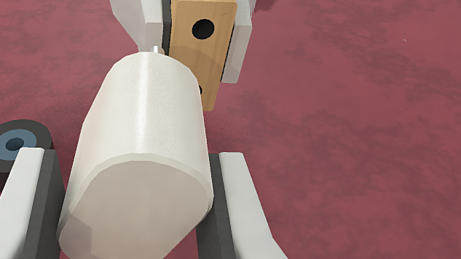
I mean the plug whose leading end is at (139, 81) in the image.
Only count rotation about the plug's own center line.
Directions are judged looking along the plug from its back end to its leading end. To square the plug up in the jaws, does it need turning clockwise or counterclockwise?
counterclockwise
